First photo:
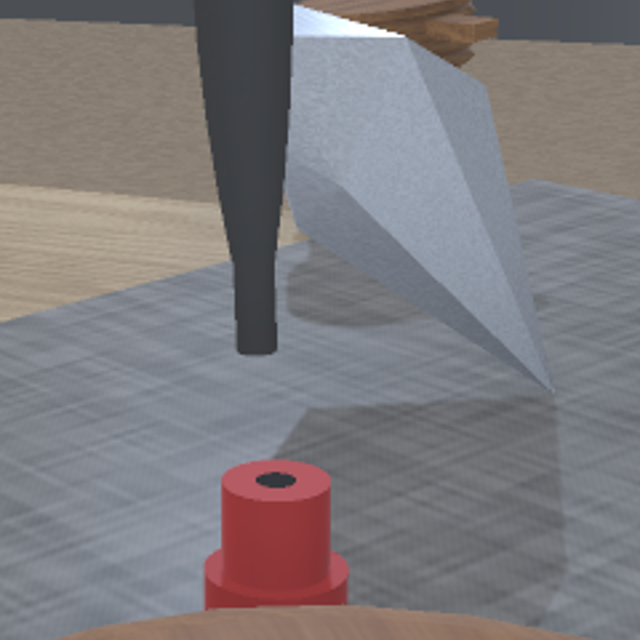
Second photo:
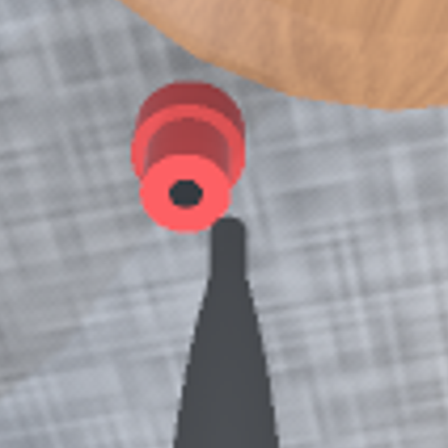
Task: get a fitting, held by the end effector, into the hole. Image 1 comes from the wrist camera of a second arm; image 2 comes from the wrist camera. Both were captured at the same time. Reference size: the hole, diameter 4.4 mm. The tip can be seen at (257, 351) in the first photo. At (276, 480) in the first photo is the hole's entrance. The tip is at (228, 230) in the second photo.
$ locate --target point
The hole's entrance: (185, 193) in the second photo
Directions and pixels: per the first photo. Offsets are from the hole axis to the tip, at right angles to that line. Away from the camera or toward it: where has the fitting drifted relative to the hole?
Toward it
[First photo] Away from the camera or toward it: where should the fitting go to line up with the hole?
Away from it
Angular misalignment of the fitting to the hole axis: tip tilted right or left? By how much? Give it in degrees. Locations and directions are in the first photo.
2° right
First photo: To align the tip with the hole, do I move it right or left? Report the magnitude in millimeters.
2 mm right
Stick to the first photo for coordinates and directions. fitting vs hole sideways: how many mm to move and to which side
2 mm, right
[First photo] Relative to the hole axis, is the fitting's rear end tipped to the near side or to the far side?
far side
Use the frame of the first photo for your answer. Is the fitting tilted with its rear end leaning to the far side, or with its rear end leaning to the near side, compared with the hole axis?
far side
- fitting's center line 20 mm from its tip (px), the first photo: (249, 156)
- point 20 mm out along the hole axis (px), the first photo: (276, 303)
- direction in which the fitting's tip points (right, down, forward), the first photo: [0.08, 0.96, 0.26]
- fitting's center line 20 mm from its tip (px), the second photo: (227, 353)
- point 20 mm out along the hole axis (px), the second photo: (179, 282)
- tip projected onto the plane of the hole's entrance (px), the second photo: (228, 158)
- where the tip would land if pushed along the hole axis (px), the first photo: (257, 507)
